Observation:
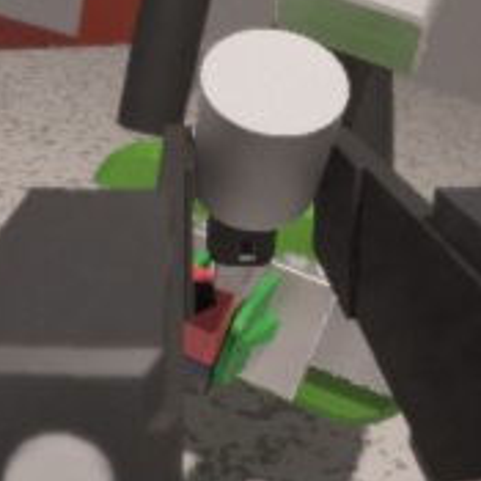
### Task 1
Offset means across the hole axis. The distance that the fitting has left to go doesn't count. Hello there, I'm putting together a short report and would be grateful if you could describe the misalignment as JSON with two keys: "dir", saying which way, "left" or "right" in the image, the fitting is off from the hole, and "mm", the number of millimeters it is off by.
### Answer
{"dir": "right", "mm": 6.4}

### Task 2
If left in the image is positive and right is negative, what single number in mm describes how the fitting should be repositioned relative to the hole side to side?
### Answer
+6.4 mm

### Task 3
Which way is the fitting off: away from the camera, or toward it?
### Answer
toward

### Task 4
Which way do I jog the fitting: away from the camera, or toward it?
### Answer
away

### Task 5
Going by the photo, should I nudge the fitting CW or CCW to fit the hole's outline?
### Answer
Nudge it 26.3° CW.

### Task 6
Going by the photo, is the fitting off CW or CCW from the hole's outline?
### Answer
It's off 26.3° CCW.

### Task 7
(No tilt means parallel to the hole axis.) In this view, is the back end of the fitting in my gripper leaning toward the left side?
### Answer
No

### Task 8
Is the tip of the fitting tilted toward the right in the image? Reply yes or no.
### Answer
no

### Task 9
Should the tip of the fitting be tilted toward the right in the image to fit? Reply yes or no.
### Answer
yes
